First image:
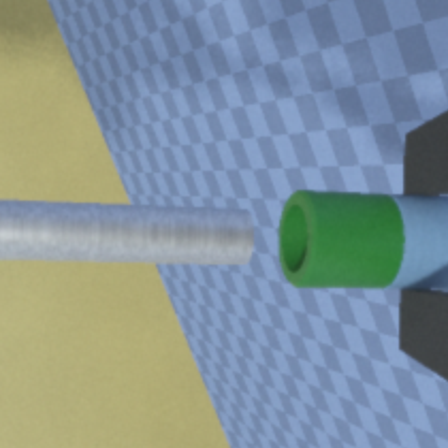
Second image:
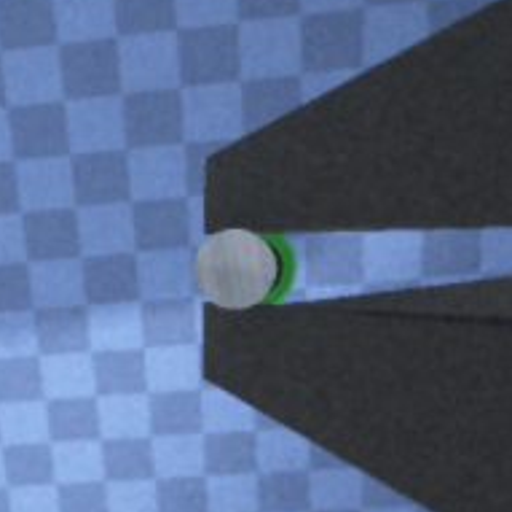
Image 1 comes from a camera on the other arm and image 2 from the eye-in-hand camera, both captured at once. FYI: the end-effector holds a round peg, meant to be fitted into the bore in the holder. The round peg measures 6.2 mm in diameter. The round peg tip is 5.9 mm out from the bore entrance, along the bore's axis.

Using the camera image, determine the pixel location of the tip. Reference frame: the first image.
(244, 236)

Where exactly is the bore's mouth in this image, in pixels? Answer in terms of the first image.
(294, 238)

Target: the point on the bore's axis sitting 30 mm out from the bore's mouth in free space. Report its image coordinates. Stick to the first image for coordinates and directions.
(22, 230)

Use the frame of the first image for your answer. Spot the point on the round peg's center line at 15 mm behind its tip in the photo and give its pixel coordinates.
(110, 232)

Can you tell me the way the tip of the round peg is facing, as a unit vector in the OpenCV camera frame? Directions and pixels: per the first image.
[0.96, 0.03, 0.27]

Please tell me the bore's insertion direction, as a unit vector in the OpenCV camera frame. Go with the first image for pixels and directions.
[0.96, 0.03, 0.27]

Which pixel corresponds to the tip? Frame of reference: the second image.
(249, 267)

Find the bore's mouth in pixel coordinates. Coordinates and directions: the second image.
(250, 267)

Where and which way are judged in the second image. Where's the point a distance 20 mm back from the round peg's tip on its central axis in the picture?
(244, 268)

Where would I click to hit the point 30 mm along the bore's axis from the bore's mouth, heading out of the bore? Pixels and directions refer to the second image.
(243, 268)

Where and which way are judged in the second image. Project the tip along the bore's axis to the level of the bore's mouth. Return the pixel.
(250, 267)

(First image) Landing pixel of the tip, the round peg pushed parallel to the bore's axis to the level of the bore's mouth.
(294, 238)

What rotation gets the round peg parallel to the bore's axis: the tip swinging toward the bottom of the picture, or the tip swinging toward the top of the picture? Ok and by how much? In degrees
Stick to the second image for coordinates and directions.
0°

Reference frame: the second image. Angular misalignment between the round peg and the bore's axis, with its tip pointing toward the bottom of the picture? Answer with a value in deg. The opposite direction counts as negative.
0
